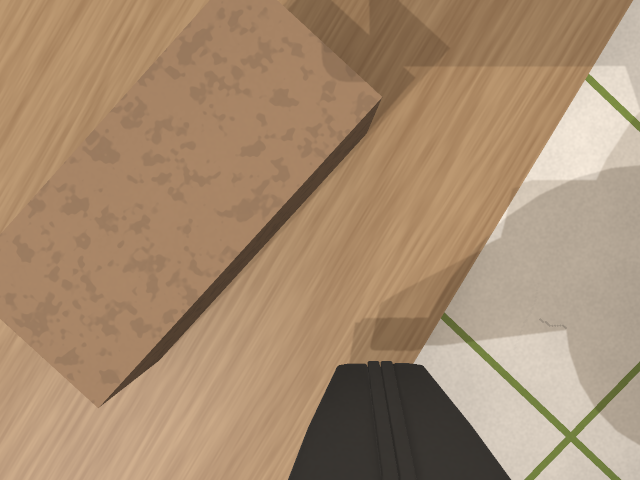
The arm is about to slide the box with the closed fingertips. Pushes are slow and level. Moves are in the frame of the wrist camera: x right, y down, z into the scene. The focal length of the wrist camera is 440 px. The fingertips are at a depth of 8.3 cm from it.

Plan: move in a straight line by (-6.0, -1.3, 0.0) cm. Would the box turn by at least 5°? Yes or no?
Yes

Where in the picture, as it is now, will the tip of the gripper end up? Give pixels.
(63, 308)

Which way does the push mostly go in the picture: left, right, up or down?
left

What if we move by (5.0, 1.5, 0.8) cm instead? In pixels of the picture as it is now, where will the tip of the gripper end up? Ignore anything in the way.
(615, 439)
